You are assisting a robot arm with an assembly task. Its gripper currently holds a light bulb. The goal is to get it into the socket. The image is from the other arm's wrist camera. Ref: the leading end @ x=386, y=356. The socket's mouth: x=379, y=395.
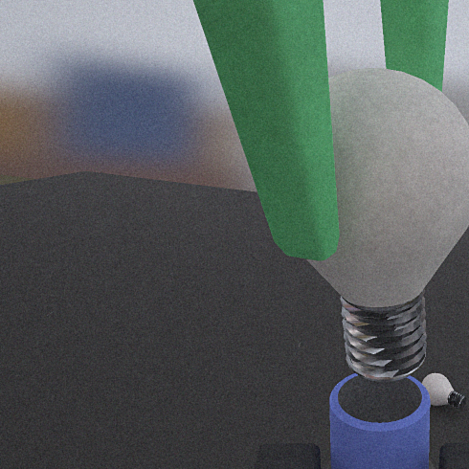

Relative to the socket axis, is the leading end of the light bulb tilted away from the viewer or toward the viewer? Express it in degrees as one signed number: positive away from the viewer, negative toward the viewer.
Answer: 8
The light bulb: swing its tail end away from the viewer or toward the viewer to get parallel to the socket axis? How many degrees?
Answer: 8 deg away
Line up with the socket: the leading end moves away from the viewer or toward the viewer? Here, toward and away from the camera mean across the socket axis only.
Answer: Away
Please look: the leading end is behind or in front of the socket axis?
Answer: In front
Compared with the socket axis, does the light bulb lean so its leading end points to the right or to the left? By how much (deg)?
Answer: 4 deg right
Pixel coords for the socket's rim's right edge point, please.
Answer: x=421, y=395
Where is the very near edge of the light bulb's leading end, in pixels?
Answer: x=387, y=383
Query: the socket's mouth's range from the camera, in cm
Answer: 8.2 cm
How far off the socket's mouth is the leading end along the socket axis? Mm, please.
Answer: 9.1 mm
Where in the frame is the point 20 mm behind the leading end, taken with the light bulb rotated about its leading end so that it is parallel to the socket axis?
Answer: x=387, y=223
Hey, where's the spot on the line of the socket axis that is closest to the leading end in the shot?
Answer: x=379, y=342
